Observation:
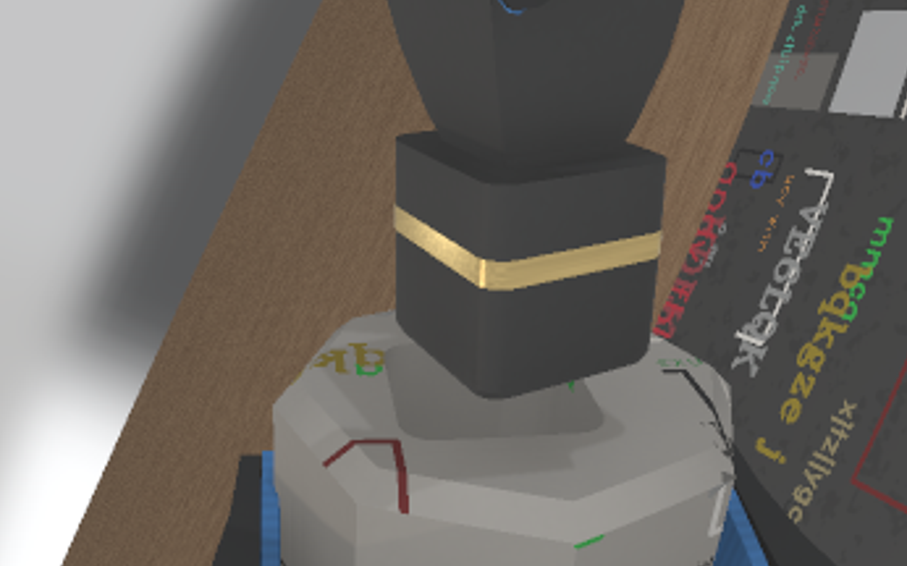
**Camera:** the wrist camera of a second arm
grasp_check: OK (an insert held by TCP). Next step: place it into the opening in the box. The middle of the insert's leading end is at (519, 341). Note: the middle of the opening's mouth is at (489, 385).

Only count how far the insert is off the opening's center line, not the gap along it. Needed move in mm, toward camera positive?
-5.8 mm
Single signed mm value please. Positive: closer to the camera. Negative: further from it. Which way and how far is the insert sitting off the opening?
5.8
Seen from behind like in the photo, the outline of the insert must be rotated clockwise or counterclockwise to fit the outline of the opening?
clockwise
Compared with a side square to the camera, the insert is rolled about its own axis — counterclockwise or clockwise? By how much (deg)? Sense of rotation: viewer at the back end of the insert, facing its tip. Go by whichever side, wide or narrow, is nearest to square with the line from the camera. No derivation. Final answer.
33.8 degrees counterclockwise
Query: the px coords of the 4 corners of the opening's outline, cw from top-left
(380, 344), (558, 339), (613, 430), (401, 441)
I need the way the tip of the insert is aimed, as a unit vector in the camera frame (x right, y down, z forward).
[0.04, 0.95, 0.31]
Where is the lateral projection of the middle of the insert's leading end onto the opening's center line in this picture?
(494, 314)
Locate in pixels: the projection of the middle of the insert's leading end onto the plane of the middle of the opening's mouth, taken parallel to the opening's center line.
(512, 415)
